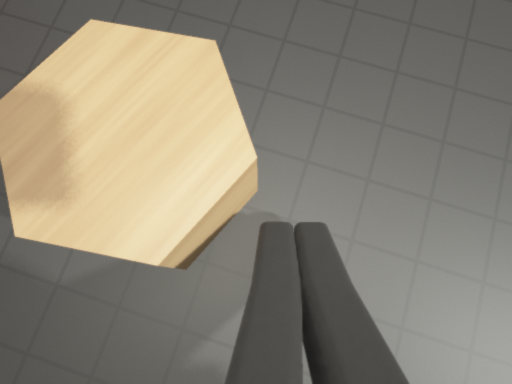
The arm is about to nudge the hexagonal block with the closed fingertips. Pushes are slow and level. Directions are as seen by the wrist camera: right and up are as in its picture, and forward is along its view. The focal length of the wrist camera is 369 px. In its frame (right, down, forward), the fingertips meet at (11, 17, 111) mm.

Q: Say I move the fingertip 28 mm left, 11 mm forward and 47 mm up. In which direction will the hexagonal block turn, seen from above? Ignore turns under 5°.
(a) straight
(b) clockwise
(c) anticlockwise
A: c

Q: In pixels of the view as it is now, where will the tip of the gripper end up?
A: (203, 101)

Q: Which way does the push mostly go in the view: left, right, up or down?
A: up
